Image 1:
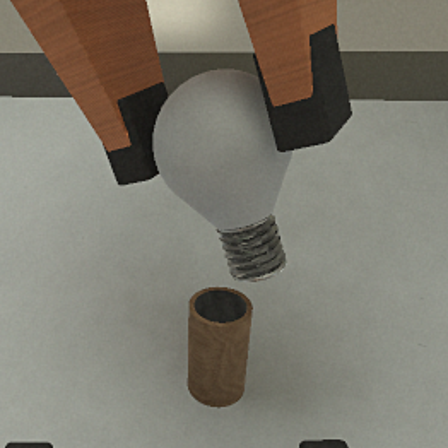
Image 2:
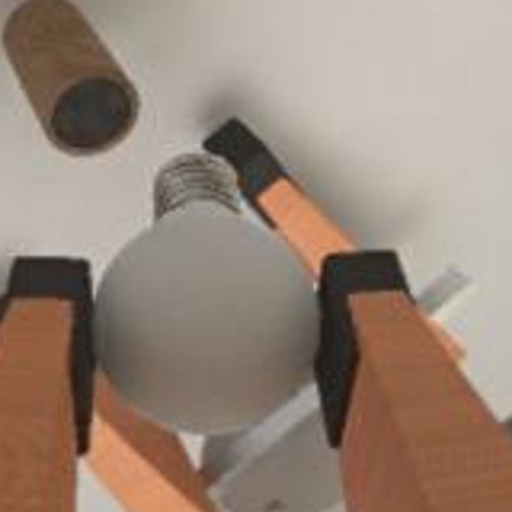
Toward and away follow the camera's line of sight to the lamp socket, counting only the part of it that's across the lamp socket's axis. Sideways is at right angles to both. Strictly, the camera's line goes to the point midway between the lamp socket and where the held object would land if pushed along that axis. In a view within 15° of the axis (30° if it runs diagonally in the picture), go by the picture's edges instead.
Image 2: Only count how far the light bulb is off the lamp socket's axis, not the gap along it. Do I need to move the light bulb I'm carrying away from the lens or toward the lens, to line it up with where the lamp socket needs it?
I need to move it toward the lens.

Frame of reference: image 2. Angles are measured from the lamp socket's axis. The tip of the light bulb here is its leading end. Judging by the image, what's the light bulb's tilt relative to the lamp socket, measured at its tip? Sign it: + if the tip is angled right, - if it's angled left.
18°

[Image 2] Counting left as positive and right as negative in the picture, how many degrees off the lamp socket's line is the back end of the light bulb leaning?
18°

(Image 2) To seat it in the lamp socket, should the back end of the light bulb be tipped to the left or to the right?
right

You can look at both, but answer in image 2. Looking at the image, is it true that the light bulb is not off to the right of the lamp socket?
No

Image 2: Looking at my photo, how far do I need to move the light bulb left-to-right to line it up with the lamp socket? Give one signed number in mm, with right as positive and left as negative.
-8 mm

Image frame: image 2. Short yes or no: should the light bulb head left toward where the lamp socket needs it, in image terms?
Yes

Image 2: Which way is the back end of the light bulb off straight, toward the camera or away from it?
Toward the camera, by 11°.

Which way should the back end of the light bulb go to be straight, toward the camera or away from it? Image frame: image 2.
Away from the camera, by 11°.
